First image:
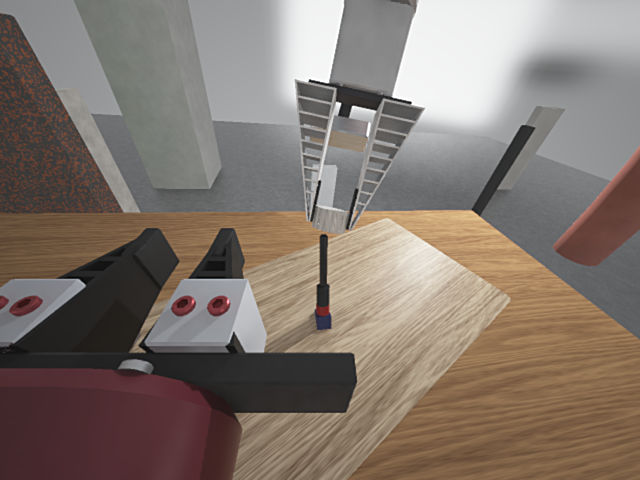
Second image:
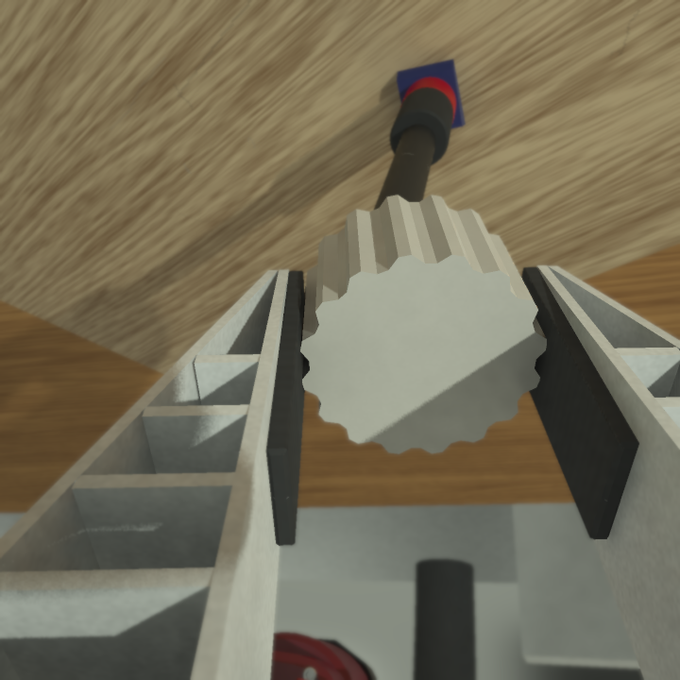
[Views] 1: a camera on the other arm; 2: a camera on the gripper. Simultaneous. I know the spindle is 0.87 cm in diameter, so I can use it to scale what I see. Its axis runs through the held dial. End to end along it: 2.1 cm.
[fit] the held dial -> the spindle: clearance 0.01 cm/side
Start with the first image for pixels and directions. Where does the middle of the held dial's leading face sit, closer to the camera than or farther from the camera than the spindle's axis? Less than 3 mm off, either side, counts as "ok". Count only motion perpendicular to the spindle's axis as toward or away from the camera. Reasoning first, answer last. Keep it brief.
The first image: leading end at (328, 229), spindle at (323, 234)
The second image: leading end at (408, 292), spindle at (387, 243)
Let g be the gap along the axis, d the offset away from the first image's camera, and s the offset to the right in the first image
s ≈ 4.5 mm
In the first image it looks 5.6 mm out along the axis: 0.98 g + 0.22 d = 5.6
In the second image it looks 6.9 mm out along the axis: 0.45 g - 0.86 d - 0.24 s = 6.9
Solving: g = 7.0 mm, d = -5.6 mm
Answer: closer
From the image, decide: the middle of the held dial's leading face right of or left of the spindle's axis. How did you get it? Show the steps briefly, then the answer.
Leading end at (328, 229), spindle at (323, 234)
Gap along the axis ≈ 7.0 mm
Pushed straight on, it lands at (328, 235)
Its miss has a component of 4.3 px right
Scale that way ≈ 0.96 px/mm
Offset = 4.3 / 0.96 = 4.5 mm
Answer: right
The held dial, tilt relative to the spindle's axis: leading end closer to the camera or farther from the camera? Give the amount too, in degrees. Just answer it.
closer, 1 deg
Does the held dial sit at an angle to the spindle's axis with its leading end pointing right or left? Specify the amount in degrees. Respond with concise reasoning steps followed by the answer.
Leading end at (328, 229)
20 mm back along its center line: (332, 210)
If it were straight, that would be at (328, 209)
The difference has a component of 4.1 px right
At about 1.0 px/mm, that's 4.1 / 1.0 = 4.1 mm
Its back end leans asin(4.1 / 20) = 12° that way, so its leading end points left
Answer: left, 12 deg
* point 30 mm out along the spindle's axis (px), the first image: (324, 205)
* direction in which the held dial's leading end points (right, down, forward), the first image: [-0.21, 0.95, 0.23]
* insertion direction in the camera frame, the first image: [-0.01, 0.97, 0.24]
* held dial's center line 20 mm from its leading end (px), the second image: (422, 361)
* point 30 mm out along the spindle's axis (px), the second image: (357, 340)
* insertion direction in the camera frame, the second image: [0.18, -0.56, 0.81]
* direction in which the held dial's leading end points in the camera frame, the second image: [-0.02, -0.55, 0.84]
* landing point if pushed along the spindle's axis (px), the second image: (412, 272)
